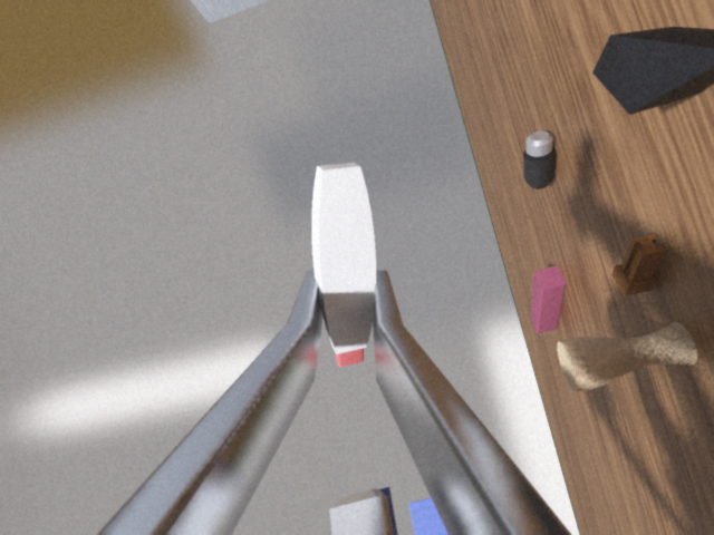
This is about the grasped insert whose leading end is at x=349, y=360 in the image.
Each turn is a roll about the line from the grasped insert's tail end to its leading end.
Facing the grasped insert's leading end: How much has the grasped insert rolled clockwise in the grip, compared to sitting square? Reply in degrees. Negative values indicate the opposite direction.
17.4
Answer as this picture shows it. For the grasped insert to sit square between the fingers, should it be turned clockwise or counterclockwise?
Clockwise
